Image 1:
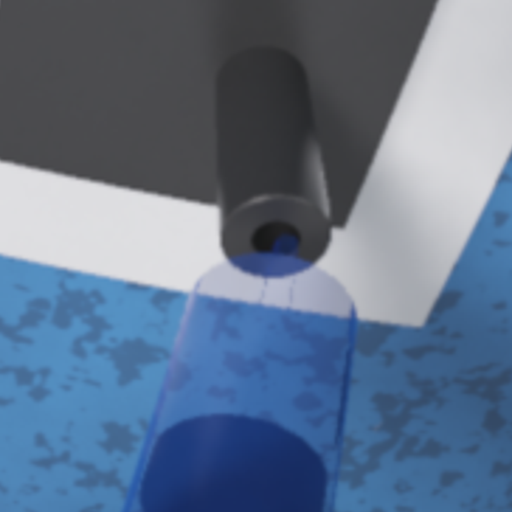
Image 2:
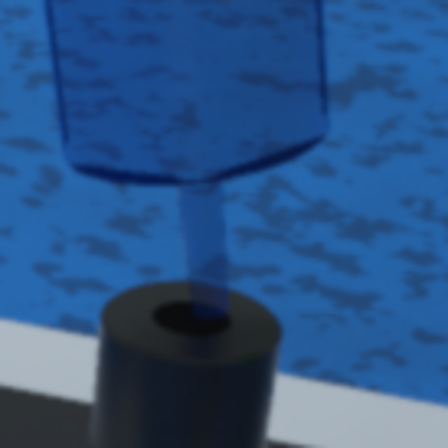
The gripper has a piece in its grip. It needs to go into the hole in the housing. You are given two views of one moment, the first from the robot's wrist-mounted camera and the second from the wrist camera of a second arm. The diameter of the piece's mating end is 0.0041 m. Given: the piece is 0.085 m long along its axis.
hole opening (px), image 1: (275, 239)
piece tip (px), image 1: (287, 243)
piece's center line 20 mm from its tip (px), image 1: (267, 338)
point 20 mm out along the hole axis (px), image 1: (284, 339)
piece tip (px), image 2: (211, 310)
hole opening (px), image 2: (191, 318)
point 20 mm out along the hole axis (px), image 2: (217, 100)
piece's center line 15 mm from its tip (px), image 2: (196, 147)
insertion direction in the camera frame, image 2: [-0.07, 0.82, 0.57]
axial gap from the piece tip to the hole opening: 0.9 mm
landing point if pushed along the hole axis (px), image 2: (210, 319)
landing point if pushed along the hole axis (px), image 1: (287, 239)
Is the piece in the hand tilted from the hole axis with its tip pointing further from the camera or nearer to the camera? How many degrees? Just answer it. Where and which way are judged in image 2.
1 degree nearer
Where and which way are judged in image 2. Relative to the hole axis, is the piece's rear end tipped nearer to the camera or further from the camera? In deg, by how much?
1 degree further
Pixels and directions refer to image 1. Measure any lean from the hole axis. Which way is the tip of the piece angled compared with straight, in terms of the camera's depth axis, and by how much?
Away from the camera, 3°
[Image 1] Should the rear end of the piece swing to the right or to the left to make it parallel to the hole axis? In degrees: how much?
11 degrees right
